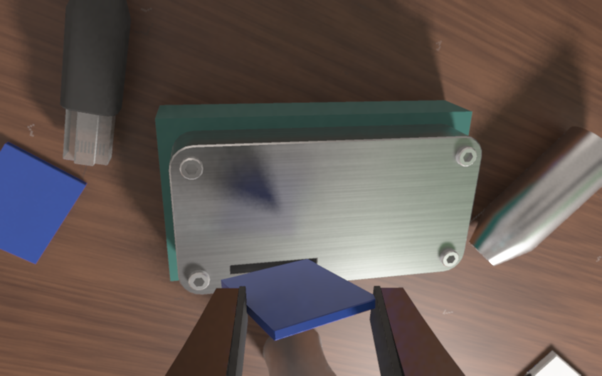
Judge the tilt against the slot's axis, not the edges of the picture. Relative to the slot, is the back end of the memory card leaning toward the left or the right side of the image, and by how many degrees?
Toward the right side, 18.3 degrees
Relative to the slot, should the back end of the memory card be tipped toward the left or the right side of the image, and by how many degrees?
Toward the left side, 18.3 degrees
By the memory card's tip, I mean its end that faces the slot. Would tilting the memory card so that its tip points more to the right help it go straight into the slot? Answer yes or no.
yes
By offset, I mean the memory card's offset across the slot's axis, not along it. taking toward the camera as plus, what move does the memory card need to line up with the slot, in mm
-5.9 mm
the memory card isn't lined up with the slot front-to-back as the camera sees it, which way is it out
forward, toward the camera
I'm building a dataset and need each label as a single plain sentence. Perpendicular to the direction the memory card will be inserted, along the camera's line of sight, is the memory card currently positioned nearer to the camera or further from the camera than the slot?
It is positioned nearer to the camera.
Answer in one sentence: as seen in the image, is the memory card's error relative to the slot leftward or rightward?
Its error is leftward.
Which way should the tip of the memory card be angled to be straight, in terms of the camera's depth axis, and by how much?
Toward the camera, 10.1°
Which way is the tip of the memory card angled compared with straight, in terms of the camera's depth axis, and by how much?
Away from the camera, 10.1°
